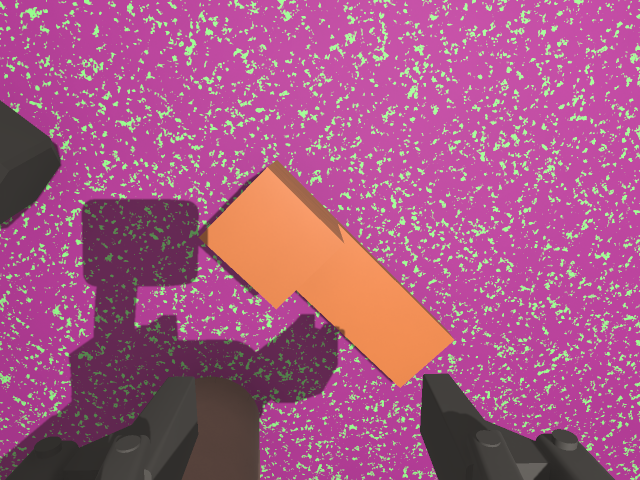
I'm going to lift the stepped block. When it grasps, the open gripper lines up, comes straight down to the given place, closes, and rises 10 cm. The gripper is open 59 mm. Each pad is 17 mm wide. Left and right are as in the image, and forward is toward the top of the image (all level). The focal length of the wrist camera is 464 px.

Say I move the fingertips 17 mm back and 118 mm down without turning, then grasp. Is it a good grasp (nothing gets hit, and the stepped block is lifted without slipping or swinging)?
No.
